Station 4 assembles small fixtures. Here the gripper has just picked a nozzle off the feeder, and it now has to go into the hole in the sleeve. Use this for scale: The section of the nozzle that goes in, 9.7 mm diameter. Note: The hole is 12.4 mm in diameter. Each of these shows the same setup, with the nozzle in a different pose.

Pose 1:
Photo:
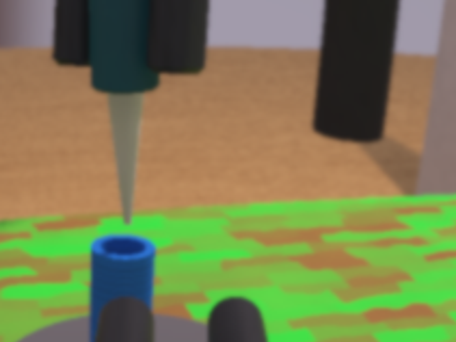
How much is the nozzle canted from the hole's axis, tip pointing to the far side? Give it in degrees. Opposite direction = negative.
-2
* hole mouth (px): x=123, y=246
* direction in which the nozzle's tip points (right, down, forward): [0.00, 0.91, 0.42]

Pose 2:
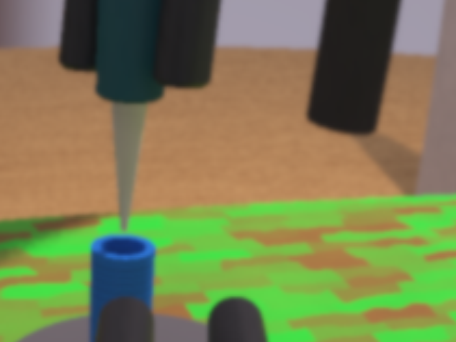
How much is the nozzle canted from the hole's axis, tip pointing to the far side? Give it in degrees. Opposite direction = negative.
0
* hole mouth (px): x=123, y=246
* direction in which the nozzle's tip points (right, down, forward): [-0.06, 0.89, 0.45]

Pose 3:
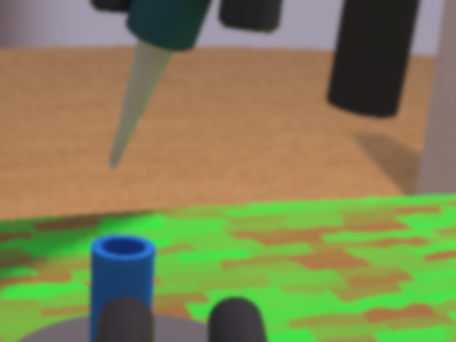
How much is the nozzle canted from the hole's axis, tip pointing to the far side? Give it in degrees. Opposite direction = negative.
9
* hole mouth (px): x=123, y=246
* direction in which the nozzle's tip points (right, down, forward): [-0.33, 0.77, 0.54]

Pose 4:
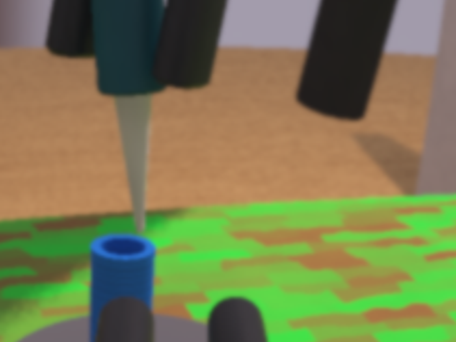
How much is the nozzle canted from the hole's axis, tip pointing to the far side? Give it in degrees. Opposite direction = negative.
-5
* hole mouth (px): x=123, y=246
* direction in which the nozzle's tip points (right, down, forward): [0.04, 0.92, 0.38]

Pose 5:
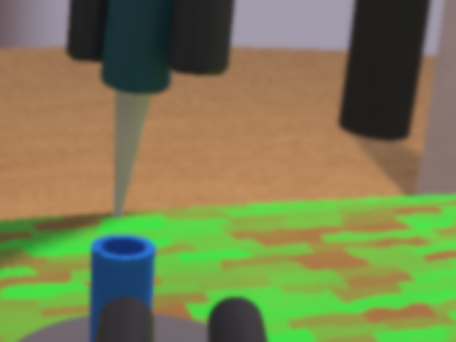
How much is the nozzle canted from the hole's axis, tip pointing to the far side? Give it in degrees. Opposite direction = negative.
3
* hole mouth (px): x=123, y=246
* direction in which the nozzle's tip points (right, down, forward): [-0.14, 0.86, 0.50]

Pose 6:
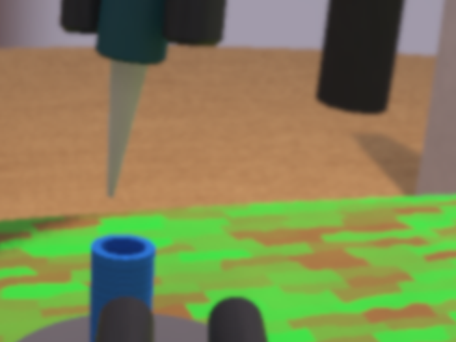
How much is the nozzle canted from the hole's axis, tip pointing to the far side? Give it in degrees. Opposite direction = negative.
0
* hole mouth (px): x=123, y=246
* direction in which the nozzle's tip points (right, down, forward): [-0.15, 0.88, 0.44]

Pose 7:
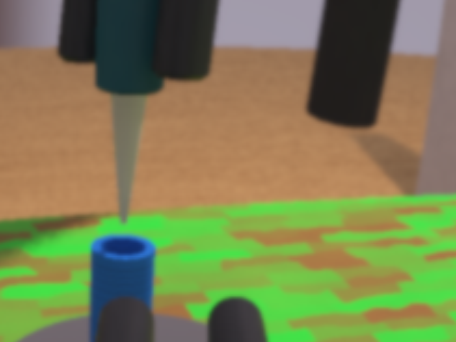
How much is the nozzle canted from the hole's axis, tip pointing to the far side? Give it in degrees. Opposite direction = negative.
0
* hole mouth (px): x=123, y=246
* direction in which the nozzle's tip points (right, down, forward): [-0.06, 0.89, 0.45]

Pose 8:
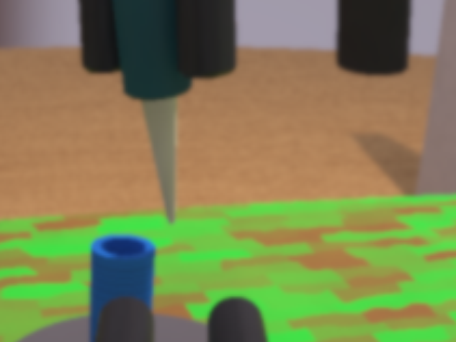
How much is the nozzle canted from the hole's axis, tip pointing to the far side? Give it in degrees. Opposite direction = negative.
3
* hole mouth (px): x=123, y=246
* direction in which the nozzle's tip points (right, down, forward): [0.09, 0.86, 0.50]
